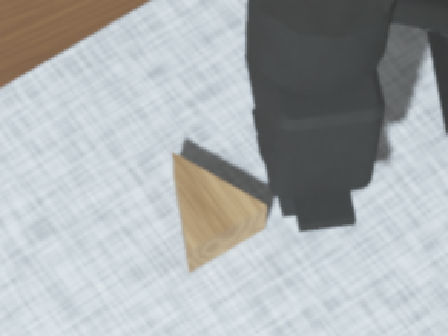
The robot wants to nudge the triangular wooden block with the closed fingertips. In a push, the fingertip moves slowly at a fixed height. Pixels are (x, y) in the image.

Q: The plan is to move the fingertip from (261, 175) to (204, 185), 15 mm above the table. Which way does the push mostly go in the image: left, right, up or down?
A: left

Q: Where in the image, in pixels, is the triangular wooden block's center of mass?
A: (208, 214)

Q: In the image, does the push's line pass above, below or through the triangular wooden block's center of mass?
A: Above it

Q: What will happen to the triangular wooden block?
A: It slides, and turns counterclockwise by about 30° (seen from above).
